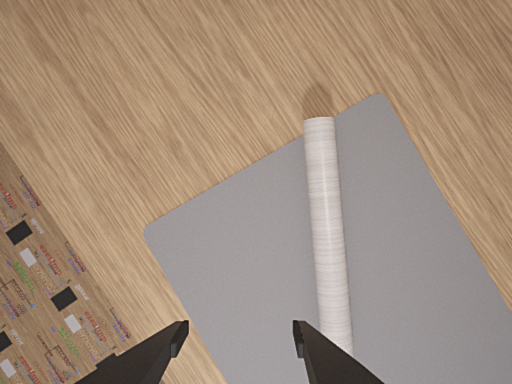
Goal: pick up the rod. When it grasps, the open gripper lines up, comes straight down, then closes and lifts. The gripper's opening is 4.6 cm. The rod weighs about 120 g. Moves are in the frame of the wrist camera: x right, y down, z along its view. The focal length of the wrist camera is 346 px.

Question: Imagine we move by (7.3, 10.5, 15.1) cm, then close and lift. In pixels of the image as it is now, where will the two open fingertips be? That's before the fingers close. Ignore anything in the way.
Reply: (305, 378) and (357, 378)

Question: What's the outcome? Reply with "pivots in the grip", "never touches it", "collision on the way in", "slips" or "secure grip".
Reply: never touches it

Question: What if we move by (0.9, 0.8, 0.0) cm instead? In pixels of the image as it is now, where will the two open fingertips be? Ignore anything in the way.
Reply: (208, 344) and (311, 345)

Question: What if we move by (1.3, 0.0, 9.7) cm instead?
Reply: (232, 274) and (295, 274)

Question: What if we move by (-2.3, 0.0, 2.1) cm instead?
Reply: (152, 310) and (242, 310)

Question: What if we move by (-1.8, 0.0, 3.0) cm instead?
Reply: (166, 304) and (253, 304)
